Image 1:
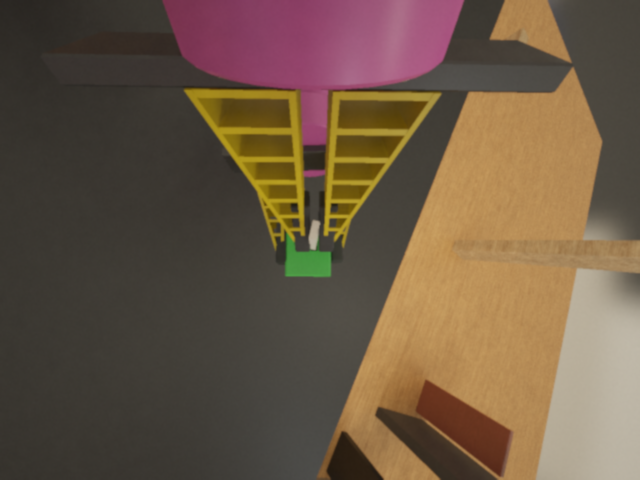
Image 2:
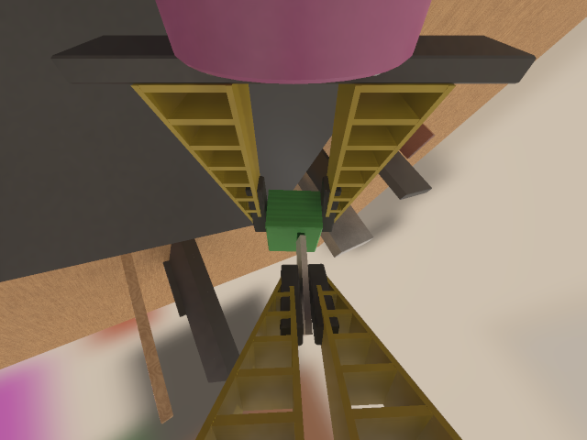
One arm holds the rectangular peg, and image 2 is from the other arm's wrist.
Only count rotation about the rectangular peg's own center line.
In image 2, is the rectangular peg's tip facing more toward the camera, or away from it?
Away
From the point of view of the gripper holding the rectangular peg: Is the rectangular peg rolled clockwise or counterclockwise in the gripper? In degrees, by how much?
Clockwise, 13 degrees
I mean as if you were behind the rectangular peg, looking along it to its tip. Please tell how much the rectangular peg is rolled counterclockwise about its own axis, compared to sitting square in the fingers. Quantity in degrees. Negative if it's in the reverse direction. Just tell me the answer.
-13
